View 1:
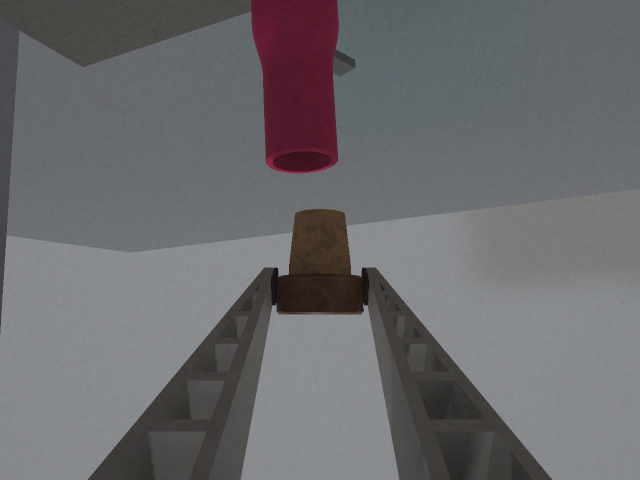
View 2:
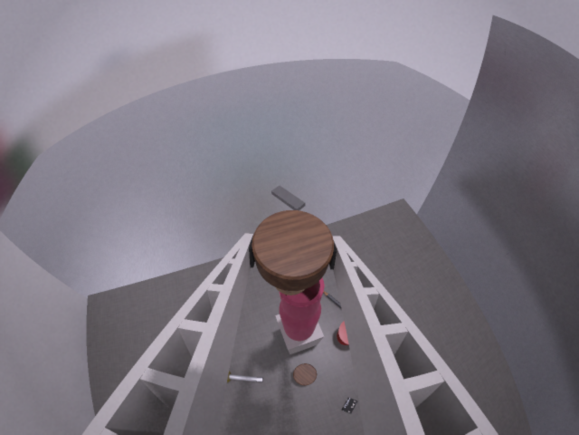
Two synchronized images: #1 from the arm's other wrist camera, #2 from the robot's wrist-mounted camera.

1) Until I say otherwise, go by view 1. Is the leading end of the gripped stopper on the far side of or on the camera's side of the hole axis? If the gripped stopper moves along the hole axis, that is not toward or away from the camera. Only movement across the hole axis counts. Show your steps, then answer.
View 1: tip at (319, 214), hole at (302, 162)
View 2: tip at (290, 278), hole at (301, 284)
Let g be the gap along the axis, d the offset away from view 1's camera, and s the offset to the right in view 1
s ≈ 6.3 mm
In view 1 it looks 21.6 mm out along the axis: 0.94 g + 0.33 d - 0.01 s = 21.6
In view 2 it looks 3.6 mm out along the axis: 0.36 g + 0.93 d - 0.03 s = 3.6
Solving: g = 25.0 mm, d = -5.6 mm
Answer: Camera's side
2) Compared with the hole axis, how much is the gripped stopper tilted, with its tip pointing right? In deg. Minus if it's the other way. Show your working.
Tip at (319, 214)
30 mm back along its center line: (319, 287)
If it were straight, that would be at (324, 287)
The difference has a component of 4.0 px left
At about 2.49 px/mm, that's 4.0 / 2.49 = 1.6 mm
Its tail end leans asin(1.6 / 30) = 3° that way, so its tip points right
Answer: 3
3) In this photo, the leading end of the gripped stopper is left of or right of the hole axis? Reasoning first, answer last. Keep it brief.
Tip at (319, 214), hole at (302, 162)
Gap along the axis ≈ 25.0 mm
Pushed straight in, it lands at (316, 156)
Its miss has a component of 14.8 px right
Scale that way ≈ 2.33 px/mm
Offset = 14.8 / 2.33 = 6.4 mm
Answer: Right
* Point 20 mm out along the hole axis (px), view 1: (304, 206)
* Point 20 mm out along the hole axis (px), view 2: (301, 272)
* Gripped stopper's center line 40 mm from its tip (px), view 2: (293, 240)
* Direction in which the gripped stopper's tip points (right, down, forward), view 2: [-0.02, 0.62, 0.78]
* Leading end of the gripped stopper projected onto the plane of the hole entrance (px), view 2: (291, 292)
